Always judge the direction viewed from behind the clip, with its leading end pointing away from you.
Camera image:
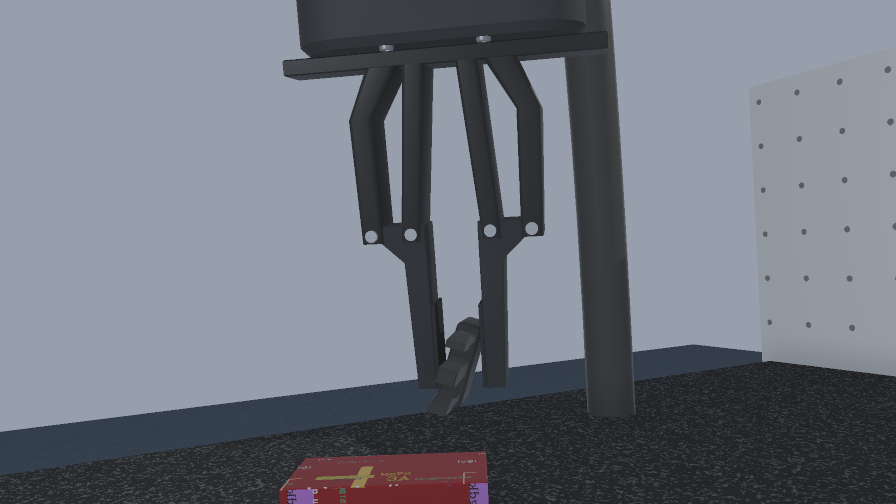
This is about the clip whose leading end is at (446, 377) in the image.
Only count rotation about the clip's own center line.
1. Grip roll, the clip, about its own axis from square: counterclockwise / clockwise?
counterclockwise

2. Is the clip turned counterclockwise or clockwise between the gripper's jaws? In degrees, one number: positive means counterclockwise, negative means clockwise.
18
